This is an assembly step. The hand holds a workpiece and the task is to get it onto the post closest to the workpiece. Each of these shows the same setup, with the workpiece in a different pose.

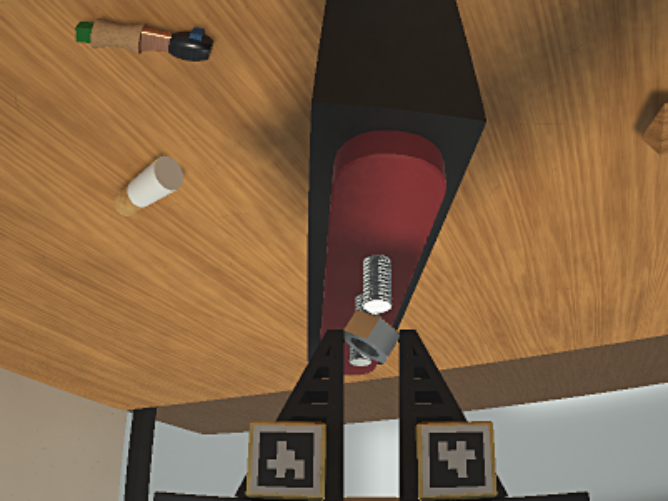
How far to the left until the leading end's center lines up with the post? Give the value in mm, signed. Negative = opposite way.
0.0
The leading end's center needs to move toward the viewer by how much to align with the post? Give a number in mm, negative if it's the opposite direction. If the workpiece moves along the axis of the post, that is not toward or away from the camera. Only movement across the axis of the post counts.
0.0
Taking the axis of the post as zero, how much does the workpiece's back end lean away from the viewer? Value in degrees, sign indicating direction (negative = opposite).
+1
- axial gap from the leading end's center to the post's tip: 5.6 mm

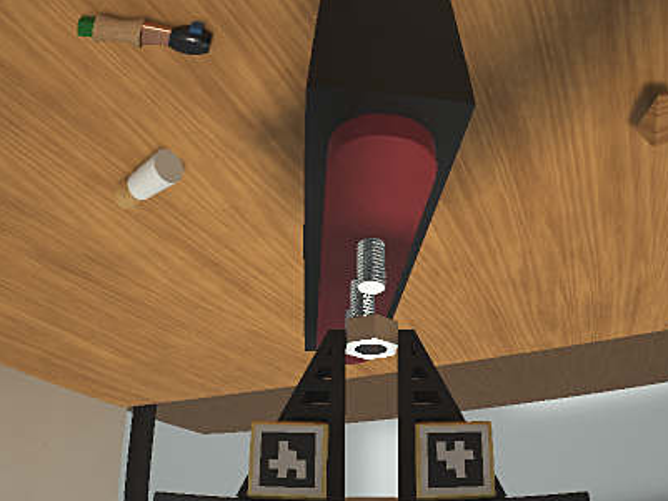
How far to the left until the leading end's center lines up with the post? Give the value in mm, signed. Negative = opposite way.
0.0
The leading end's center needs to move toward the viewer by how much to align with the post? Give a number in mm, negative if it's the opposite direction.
0.0
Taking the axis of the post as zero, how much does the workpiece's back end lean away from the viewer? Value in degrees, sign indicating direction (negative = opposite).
0
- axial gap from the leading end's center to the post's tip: 10.9 mm

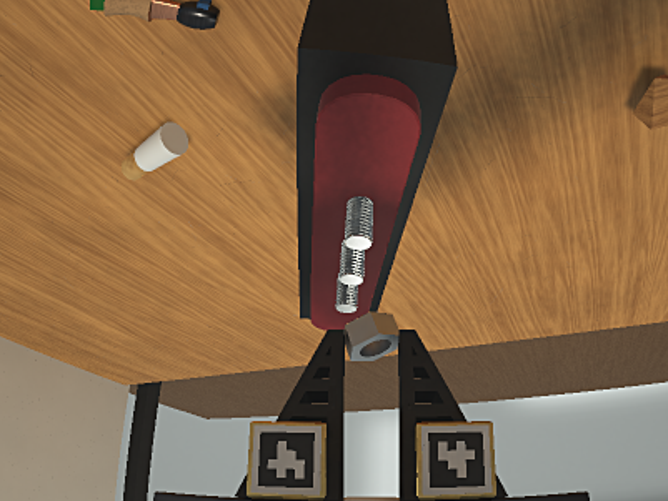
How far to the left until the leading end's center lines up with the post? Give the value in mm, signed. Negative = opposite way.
+3.5
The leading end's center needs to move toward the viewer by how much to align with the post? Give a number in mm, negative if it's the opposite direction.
+1.2
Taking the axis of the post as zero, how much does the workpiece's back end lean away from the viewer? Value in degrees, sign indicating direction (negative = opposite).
-7
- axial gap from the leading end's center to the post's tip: 24.5 mm
